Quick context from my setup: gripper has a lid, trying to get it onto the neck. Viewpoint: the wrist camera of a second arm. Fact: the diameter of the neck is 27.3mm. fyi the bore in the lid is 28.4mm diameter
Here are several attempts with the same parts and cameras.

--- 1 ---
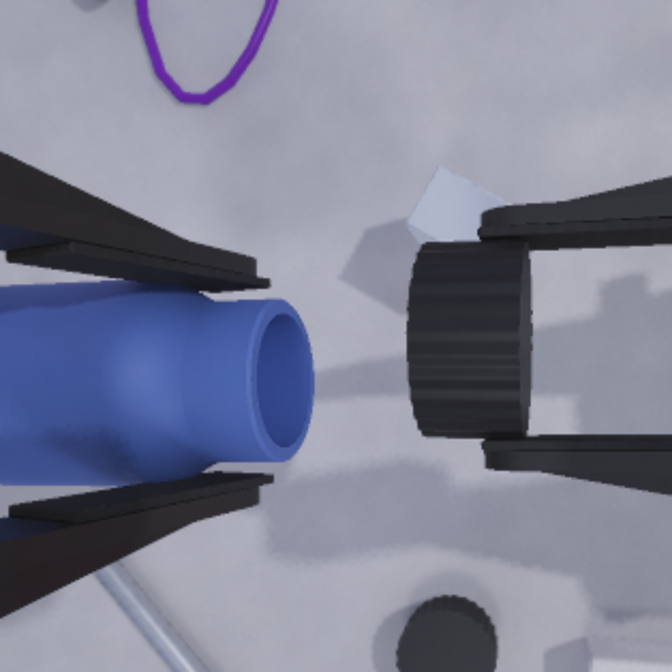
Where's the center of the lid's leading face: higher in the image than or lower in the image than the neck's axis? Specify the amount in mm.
6 mm higher
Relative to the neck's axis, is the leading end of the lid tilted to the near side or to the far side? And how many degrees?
0 degrees
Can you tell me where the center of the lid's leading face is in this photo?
(428, 340)
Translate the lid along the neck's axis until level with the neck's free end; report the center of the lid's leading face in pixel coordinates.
(295, 344)

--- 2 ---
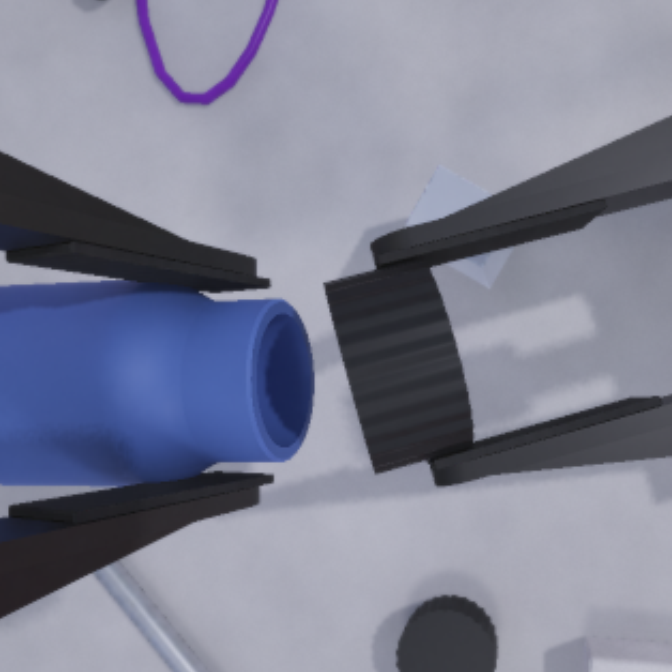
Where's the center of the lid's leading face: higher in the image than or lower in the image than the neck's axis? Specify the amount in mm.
0 mm
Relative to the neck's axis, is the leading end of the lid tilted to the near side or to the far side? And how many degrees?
17 degrees to the near side
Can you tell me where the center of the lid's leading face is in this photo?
(349, 379)
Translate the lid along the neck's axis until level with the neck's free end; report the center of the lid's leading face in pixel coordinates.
(286, 380)

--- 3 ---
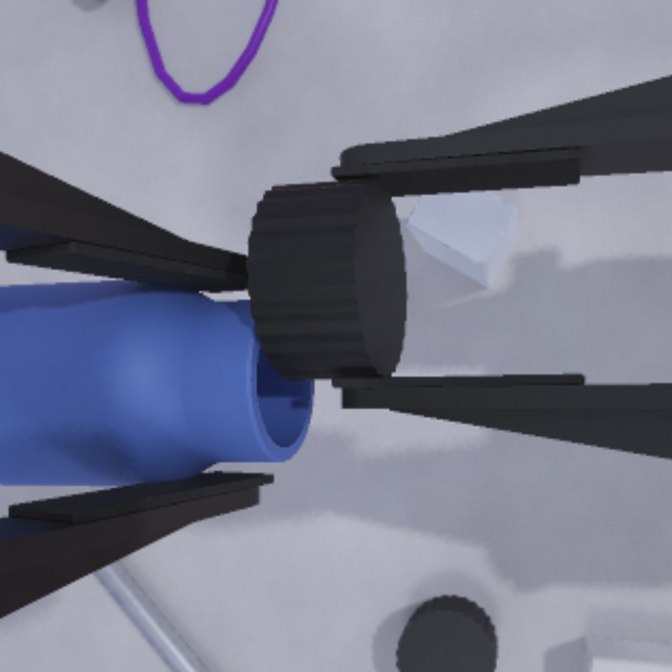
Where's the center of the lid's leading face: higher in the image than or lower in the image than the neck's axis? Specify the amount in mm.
16 mm higher
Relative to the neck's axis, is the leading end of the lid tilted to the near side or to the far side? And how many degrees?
0 degrees
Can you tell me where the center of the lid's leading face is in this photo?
(290, 284)
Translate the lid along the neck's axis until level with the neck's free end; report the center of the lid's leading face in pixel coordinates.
(286, 284)

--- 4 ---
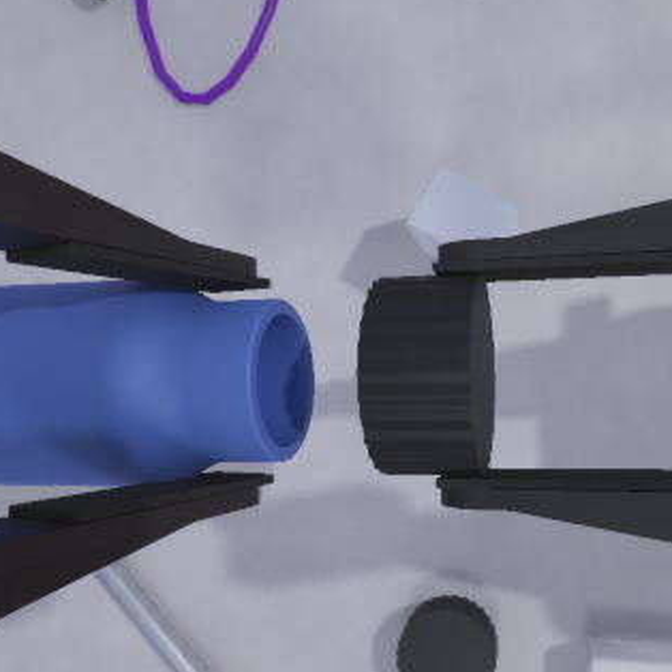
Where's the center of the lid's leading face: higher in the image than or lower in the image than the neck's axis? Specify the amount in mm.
0 mm
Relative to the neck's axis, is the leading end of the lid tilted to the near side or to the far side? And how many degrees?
0 degrees
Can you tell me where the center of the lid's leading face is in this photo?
(386, 376)
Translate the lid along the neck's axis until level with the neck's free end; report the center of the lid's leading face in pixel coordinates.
(290, 377)

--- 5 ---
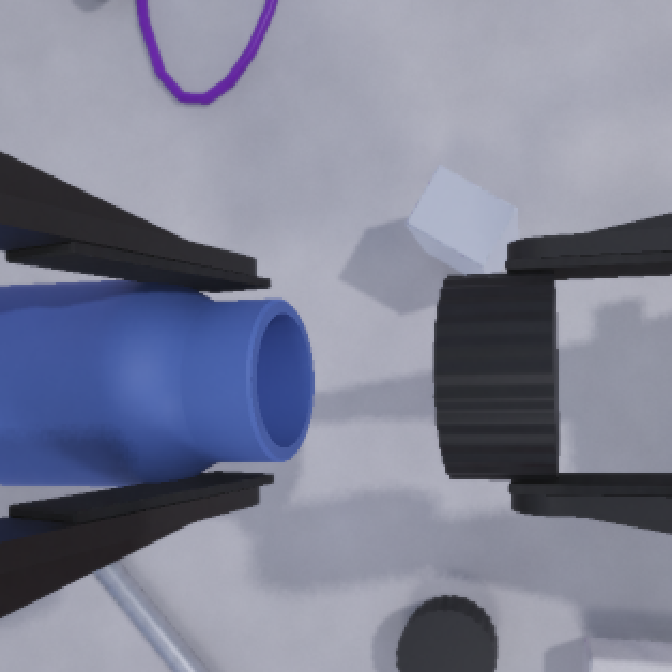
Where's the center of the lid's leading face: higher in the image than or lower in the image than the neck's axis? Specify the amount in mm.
0 mm
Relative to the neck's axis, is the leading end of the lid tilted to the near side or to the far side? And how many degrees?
0 degrees
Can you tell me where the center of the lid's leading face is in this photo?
(453, 377)
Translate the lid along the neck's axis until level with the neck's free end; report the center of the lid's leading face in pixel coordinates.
(286, 380)

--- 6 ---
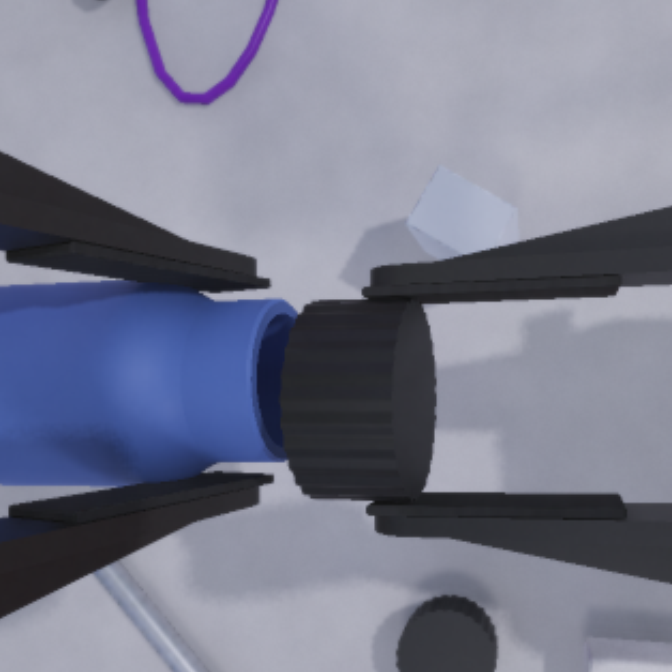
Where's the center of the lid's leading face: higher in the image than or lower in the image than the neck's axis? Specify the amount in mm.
3 mm lower
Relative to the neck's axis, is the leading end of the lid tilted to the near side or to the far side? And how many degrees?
0 degrees
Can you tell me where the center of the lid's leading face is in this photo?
(320, 399)
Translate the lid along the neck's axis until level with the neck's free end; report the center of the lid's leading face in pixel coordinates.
(284, 399)

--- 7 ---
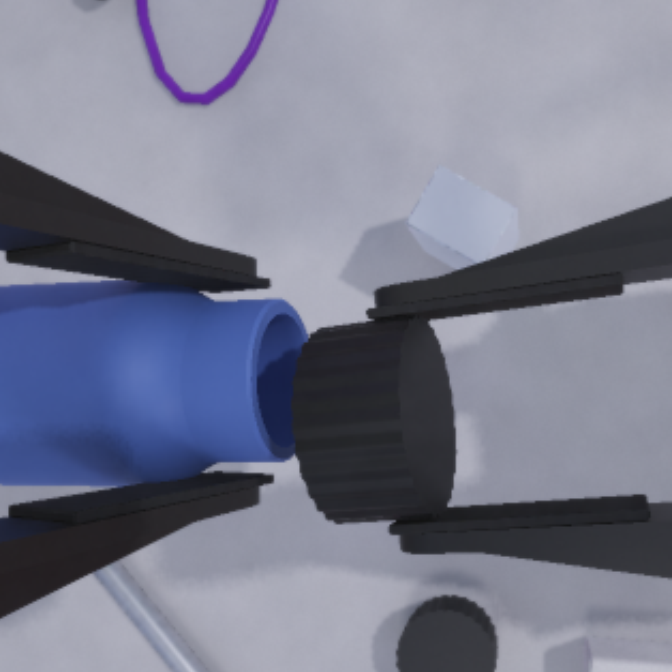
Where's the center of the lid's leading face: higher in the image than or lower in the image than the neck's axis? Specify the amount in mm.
7 mm lower
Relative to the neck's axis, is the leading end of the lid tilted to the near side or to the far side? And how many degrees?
4 degrees to the far side
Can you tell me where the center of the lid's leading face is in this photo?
(336, 424)
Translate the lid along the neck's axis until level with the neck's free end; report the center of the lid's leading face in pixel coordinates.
(288, 424)

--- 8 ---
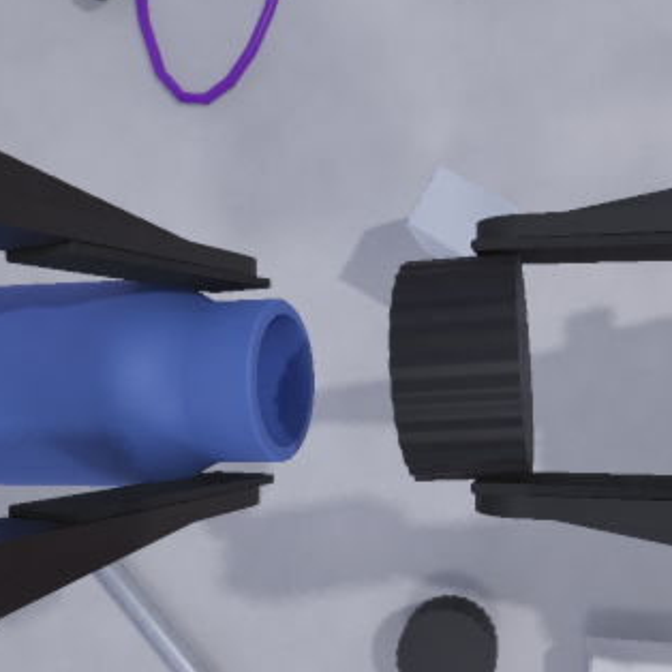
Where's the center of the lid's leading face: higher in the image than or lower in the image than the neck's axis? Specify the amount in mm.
1 mm higher
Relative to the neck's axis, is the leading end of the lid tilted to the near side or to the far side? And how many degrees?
1 degree to the near side
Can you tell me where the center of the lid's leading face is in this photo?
(415, 371)
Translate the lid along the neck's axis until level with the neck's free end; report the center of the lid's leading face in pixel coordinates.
(263, 374)
